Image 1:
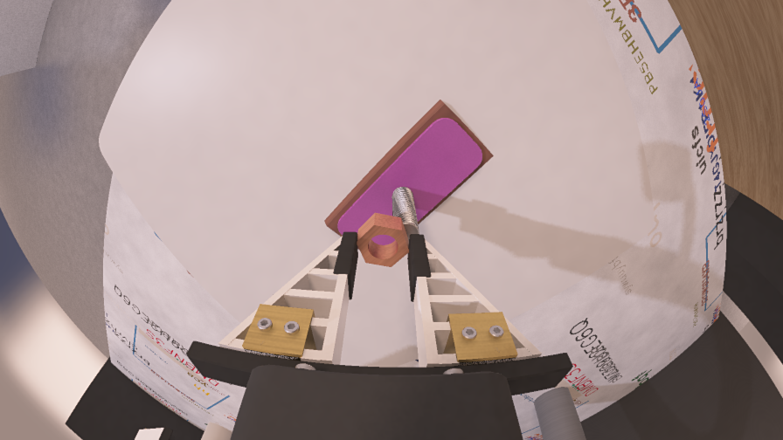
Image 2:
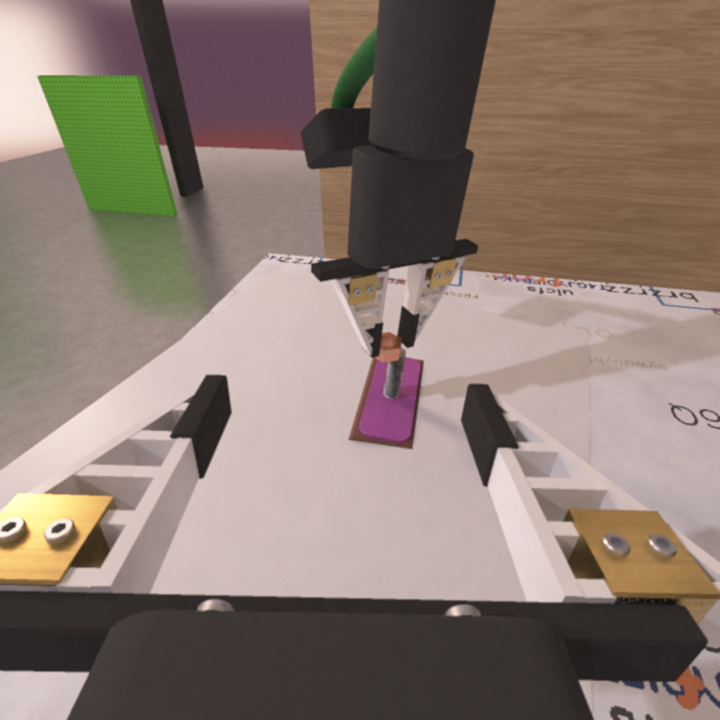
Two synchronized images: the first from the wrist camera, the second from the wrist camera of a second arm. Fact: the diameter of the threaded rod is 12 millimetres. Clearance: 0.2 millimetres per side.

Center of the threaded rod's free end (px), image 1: (406,234)
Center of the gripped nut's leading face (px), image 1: (383,233)
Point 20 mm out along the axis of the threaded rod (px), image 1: (408,262)
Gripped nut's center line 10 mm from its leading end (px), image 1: (383,247)
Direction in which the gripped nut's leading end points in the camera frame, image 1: [-0.01, -0.50, 0.86]
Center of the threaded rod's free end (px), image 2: (398,351)
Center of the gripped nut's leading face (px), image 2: (385,353)
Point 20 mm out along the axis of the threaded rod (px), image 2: (401,326)
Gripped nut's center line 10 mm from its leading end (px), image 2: (387,341)
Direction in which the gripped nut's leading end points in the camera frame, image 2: [-0.08, 0.79, 0.61]
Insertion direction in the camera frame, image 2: [-0.07, 0.79, 0.61]
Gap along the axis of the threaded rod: 0.9 mm
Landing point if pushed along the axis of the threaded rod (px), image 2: (385,354)
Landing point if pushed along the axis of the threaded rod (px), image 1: (383,232)
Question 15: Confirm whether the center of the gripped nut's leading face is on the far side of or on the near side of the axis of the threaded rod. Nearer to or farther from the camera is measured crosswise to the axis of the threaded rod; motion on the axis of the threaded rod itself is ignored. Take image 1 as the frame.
Near side
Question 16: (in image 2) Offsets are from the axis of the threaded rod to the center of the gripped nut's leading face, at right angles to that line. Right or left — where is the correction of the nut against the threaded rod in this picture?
Right
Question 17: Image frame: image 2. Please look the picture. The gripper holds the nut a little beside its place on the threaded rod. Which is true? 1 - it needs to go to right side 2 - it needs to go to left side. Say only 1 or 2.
1
